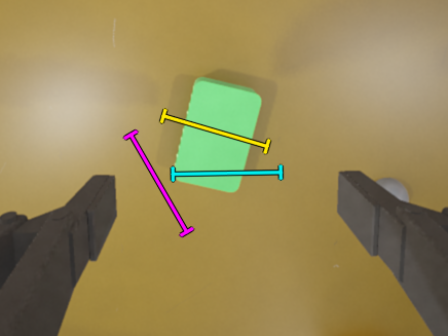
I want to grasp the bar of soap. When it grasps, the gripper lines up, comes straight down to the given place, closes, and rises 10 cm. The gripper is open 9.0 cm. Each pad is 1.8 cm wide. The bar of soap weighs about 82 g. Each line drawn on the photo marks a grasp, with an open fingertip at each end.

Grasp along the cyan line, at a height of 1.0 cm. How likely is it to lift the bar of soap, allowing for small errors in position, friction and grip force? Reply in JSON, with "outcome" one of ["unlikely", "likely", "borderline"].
{"outcome": "likely"}
